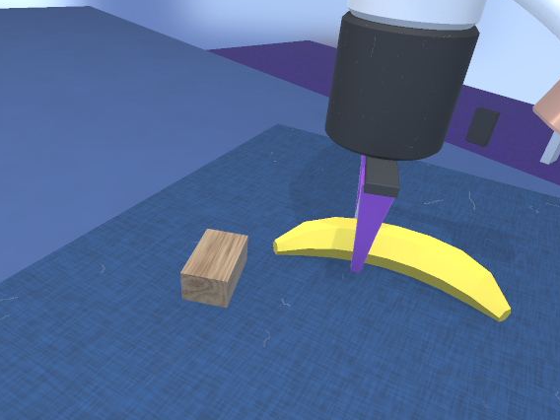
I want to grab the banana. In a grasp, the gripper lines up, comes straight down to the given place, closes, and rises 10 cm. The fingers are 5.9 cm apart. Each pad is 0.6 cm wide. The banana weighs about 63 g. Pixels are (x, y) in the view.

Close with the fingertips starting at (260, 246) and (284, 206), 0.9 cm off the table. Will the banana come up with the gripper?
No.
